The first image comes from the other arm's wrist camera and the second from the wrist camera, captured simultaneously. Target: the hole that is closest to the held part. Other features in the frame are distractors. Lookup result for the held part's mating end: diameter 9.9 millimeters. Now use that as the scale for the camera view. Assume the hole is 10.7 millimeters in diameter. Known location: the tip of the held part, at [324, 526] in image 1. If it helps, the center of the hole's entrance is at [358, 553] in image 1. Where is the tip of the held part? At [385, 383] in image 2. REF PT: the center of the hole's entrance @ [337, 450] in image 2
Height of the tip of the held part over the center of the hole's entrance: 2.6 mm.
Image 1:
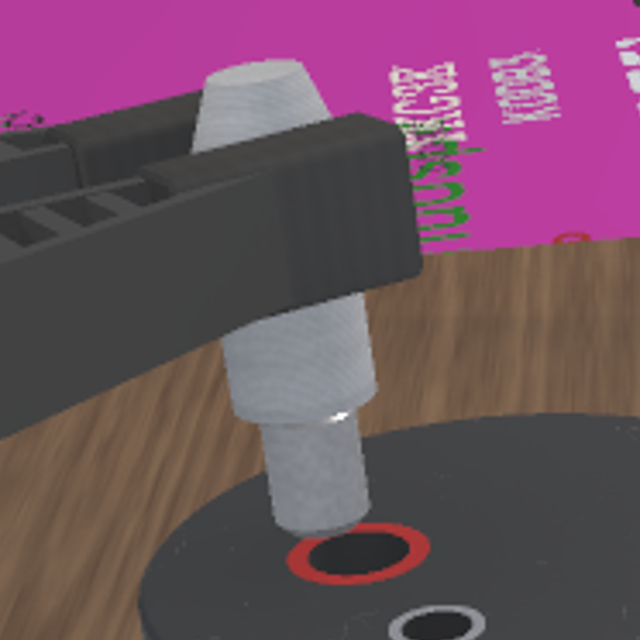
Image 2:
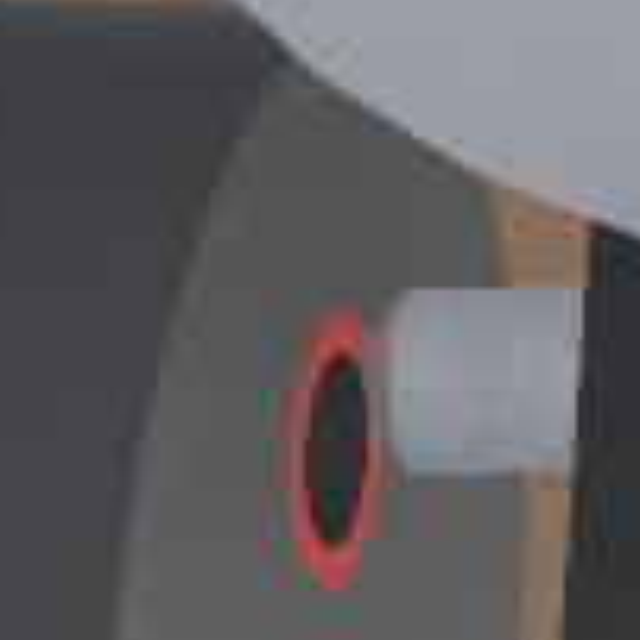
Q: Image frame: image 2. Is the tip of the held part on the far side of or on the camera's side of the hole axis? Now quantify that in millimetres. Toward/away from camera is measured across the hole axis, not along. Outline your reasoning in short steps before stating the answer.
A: Image 2: tip at [385, 383], hole at [337, 450]
Image 1: tip at [324, 526], hole at [358, 553]
Let g be the gap along the axis, d the offset away from image 2's camera, and s the offset downward in image 2
s ≈ -3.6 mm
In image 2 it looks 2.2 mm out along the axis: 0.95 g + 0.3 d = 2.2
In image 1 it looks -3.1 mm across the axis (right is positive): 0.71 d + 0.71 s = -3.1
Solving: g = 2.6 mm, d = -0.8 mm
Answer: 0.8 mm to the camera's side
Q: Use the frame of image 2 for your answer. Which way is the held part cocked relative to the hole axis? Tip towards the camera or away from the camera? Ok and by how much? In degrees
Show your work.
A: Tip at [385, 383]
10 mm back along its center line: [575, 377]
If it were straight, that would be at [574, 387]
The difference has a component of 1.0 px away from the camera
At about 4.22 px/mm, that's 1.0 / 4.22 = 0.2 mm
Its back end leans asin(0.2 / 10) = 1° that way, so its tip points towards the camera
Answer: 1° towards
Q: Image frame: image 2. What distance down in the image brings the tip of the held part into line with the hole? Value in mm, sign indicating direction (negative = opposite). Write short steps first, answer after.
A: Tip at [385, 383], hole at [337, 450]
Gap along the axis ≈ 2.6 mm
Pushed straight in, it lands at [335, 381]
Its miss has a component of 68.2 px up in the image
Scale that way ≈ 18.76 px/mm
Offset = 68.2 / 18.76 = 3.6 mm
Answer: 3.6
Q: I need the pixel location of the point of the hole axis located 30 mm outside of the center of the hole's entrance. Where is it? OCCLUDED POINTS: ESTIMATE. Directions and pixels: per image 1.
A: [324, 279]
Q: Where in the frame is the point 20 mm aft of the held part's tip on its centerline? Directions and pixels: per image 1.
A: [296, 343]
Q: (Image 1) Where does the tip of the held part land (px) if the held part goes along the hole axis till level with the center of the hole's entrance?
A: [327, 549]
